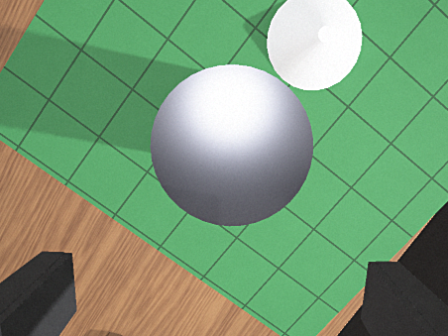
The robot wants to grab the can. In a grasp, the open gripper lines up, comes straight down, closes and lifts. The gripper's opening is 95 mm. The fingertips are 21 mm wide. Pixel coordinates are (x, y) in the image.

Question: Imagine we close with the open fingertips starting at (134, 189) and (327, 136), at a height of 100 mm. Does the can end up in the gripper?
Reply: Yes
